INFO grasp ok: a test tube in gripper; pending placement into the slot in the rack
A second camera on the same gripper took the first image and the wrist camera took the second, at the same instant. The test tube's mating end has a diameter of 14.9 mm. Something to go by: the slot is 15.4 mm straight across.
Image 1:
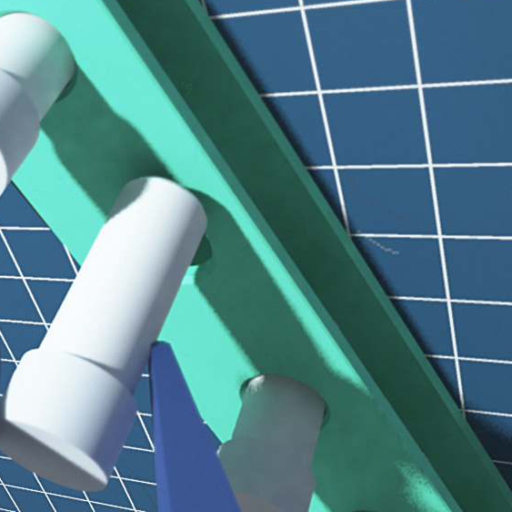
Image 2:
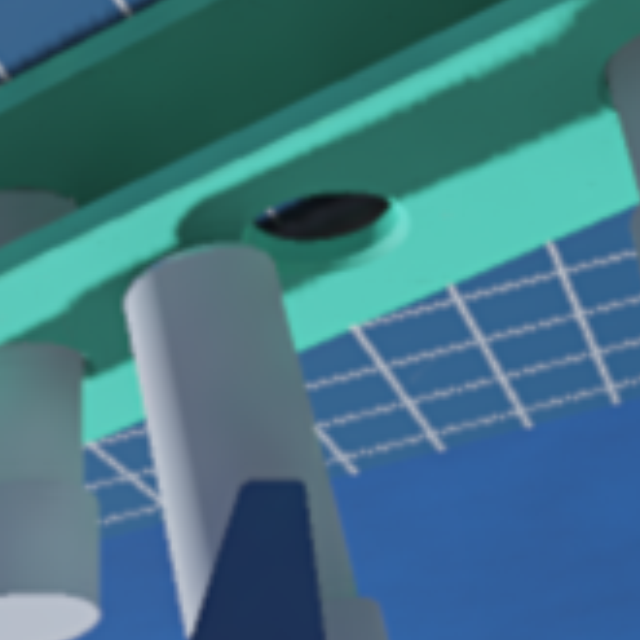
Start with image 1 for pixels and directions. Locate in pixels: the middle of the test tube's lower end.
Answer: [165, 205]
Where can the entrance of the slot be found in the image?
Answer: [167, 248]
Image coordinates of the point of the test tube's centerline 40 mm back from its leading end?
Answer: [63, 419]
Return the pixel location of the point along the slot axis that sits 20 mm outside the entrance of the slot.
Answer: [128, 332]
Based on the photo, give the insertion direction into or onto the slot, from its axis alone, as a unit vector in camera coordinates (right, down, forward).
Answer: [0.39, -0.62, 0.68]
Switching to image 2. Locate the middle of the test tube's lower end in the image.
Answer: [199, 276]
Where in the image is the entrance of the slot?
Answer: [326, 235]
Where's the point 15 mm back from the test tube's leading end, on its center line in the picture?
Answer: [231, 421]
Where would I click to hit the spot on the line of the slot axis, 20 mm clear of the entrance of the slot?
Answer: [347, 426]
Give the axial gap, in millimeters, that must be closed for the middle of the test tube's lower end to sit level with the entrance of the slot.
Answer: 3.1 mm
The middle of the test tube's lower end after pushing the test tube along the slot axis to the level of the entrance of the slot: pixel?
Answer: [197, 248]
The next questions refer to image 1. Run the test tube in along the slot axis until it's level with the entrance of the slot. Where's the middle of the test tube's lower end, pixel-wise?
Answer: [171, 193]
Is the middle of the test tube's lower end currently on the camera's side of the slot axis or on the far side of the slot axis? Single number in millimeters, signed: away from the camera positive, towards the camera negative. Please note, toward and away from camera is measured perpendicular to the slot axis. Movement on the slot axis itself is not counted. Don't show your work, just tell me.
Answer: -12.5
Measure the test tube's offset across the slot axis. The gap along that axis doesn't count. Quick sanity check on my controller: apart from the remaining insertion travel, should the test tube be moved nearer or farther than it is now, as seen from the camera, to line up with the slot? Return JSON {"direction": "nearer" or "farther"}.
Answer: {"direction": "farther"}
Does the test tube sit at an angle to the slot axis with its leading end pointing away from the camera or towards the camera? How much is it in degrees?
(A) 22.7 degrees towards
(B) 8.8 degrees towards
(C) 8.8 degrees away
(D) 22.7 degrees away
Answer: B
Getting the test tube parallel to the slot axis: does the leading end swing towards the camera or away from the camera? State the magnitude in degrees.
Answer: Away, 8.8 degrees
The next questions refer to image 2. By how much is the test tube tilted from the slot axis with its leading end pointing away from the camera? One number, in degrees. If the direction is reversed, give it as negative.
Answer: -2.1
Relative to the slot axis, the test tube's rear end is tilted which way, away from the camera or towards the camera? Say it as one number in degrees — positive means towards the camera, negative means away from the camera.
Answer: -2.1
